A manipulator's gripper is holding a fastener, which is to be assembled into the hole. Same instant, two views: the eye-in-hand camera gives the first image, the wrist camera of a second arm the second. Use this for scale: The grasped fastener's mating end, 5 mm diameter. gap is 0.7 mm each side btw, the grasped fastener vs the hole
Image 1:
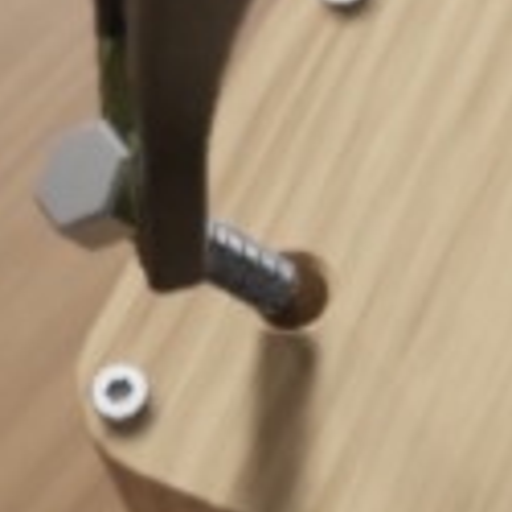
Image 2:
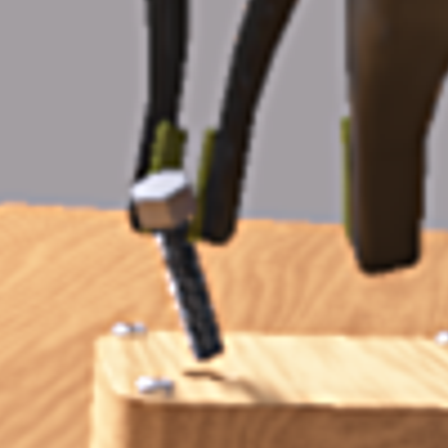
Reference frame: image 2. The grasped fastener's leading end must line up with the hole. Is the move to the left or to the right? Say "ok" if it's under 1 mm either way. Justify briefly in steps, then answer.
Tip at (209, 353), hole at (210, 374)
Gap along the axis ≈ 3.1 mm
Pushed straight in, it lands at (208, 376)
Its miss has a component of 2.7 px to the left
Scale that way ≈ 7.29 px/mm
Offset = 2.7 / 7.29 = 0.4 mm
=> ok
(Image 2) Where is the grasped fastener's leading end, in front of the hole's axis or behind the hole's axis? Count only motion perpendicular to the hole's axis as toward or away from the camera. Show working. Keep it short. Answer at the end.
Image 2: tip at (209, 353), hole at (210, 374)
Image 1: tip at (272, 285), hole at (290, 291)
Let g be the gap along the axis, d the offset away from image 2's camera, and s the offset to the right in image 2
s ≈ -0.4 mm
In image 2 it looks 2.8 mm out along the axis: 0.98 g + 0.18 d = 2.8
In image 1 it looks -1.3 mm across the axis (right is positive): 0.7 d + 0.71 s = -1.3
Solving: g = 3.1 mm, d = -1.5 mm
=> in front
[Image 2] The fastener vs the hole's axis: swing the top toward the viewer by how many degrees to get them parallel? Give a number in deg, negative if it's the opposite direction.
-20
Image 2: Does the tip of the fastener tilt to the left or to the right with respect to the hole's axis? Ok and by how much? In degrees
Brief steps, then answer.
Tip at (209, 353)
20 mm back along its center line: (171, 225)
If it were straight, that would be at (217, 208)
The difference has a component of 43.8 px to the left
At about 7.41 px/mm, that's 43.8 / 7.41 = 5.9 mm
Its top leans asin(5.9 / 20) = 17° that way, so its tip points to the right
=> 17° right
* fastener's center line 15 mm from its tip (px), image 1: (167, 225)
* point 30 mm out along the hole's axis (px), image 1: (240, 87)
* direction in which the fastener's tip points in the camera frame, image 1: [0.59, 0.33, 0.74]
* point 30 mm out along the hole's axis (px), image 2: (222, 156)
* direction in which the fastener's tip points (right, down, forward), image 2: [0.23, 0.91, 0.35]
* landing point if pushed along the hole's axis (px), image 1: (277, 303)
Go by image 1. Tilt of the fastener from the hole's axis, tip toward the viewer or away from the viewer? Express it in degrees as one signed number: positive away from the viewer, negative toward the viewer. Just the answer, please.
1
